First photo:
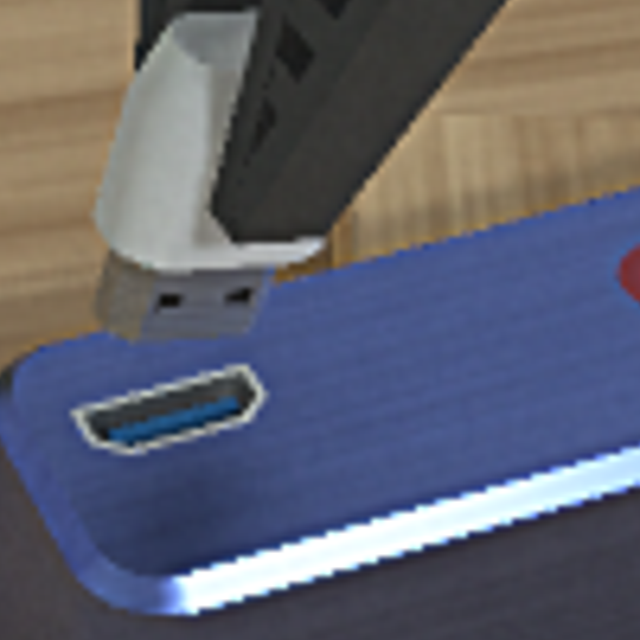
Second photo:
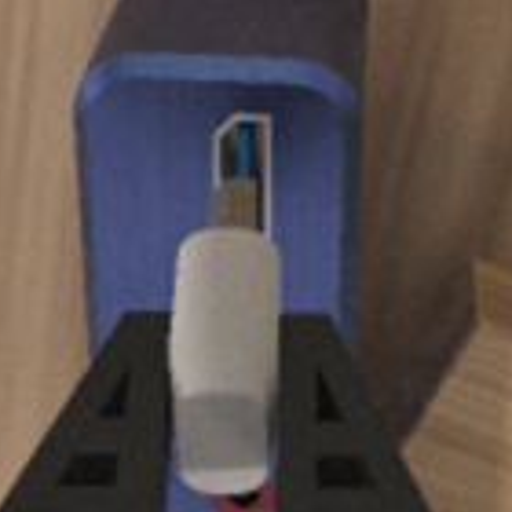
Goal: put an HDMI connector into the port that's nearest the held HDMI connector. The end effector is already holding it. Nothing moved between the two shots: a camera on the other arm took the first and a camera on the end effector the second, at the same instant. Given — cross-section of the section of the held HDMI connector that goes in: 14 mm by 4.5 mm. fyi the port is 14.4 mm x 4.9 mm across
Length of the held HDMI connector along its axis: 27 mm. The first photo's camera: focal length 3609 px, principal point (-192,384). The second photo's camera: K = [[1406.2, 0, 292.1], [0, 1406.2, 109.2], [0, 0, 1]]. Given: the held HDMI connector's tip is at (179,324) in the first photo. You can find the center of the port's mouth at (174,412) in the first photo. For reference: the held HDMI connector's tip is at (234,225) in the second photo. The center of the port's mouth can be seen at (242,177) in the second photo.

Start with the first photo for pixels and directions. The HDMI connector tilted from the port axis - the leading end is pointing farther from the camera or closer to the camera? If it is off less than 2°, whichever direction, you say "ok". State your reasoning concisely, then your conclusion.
Leading end at (179,324)
10 mm back along its center line: (209,223)
If it were straight, that would be at (185,232)
The difference has a component of 13.3 px farther from the camera
At about 8.58 px/mm, that's 13.3 / 8.58 = 1.6 mm
Its tail end leans asin(1.6 / 10) = 9° that way, so its leading end points closer to the camera
Answer: Closer

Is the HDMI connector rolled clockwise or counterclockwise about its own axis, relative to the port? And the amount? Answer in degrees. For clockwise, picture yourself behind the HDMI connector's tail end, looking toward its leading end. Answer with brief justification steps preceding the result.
Across its leading end, its midline runs from (101,330) to (256,318)
Matched to the port, that would run from (101,330) to (256,318)
So it's rolled about 0°
Answer: 0°

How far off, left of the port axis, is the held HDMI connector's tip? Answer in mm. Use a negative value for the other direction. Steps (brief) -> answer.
Leading end at (179,324), port at (174,412)
Gap along the axis ≈ 9.9 mm
Pushed straight in, it lands at (173,411)
Its miss has a component of 0.8 px left
Scale that way ≈ 12.24 px/mm
Offset = 0.8 / 12.24 = 0.1 mm
Answer: 0.1

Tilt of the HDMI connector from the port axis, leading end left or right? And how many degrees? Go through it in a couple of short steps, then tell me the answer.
Leading end at (179,324)
10 mm back along its center line: (209,223)
If it were straight, that would be at (185,232)
The difference has a component of 23.8 px right
At about 12.82 px/mm, that's 23.8 / 12.82 = 1.9 mm
Its tail end leans asin(1.9 / 10) = 11° that way, so its leading end points left
Answer: 11° left
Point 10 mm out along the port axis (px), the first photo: (180,324)
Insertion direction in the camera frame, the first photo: [0.03, 0.71, 0.70]
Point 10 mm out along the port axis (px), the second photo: (232,225)
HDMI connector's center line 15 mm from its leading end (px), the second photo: (228,337)
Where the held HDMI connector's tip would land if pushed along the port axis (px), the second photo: (243,178)
